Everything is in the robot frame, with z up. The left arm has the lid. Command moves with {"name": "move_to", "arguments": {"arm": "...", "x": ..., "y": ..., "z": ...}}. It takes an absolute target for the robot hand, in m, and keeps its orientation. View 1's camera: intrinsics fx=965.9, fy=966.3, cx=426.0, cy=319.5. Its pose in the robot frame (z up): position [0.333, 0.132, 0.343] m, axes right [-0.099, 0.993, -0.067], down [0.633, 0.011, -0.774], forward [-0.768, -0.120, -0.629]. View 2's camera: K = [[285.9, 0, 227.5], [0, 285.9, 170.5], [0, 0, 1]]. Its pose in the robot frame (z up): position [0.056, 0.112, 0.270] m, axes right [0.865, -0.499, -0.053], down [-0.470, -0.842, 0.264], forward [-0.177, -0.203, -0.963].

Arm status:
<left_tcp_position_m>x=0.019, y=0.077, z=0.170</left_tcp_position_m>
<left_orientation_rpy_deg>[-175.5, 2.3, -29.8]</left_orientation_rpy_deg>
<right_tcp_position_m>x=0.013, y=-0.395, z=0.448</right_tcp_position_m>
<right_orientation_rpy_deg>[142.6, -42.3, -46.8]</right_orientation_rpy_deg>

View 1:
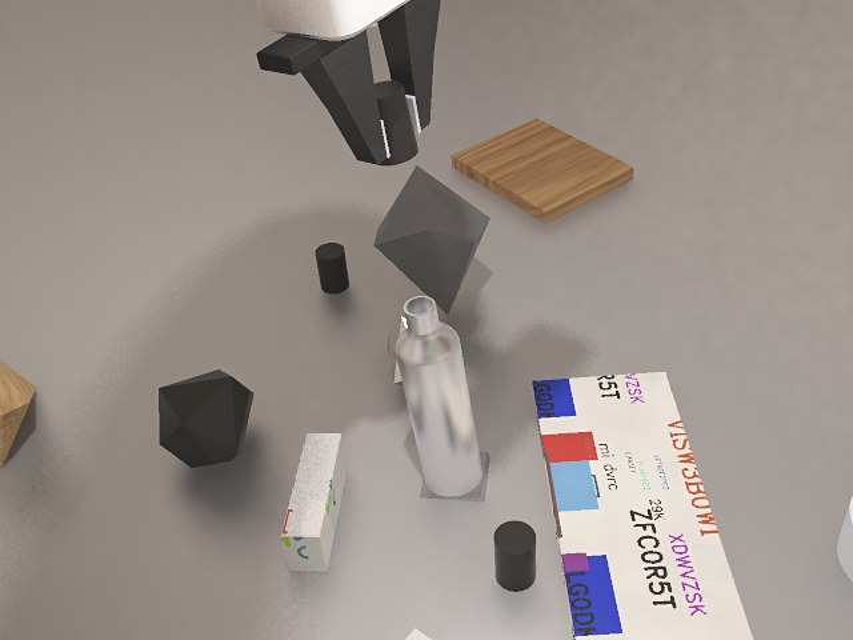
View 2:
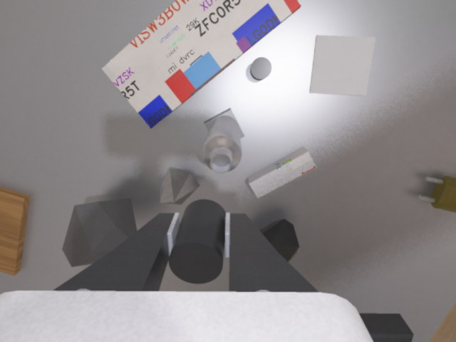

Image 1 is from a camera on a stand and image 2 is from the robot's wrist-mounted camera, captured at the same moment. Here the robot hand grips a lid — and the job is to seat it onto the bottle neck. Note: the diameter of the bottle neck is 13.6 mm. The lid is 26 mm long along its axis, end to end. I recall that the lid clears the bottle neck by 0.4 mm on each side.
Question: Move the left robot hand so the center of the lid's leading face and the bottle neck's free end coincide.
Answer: {"name": "move_to", "arguments": {"arm": "left", "x": 0.023, "y": 0.081, "z": 0.102}}
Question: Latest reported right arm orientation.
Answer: [142.6, -42.3, -46.8]
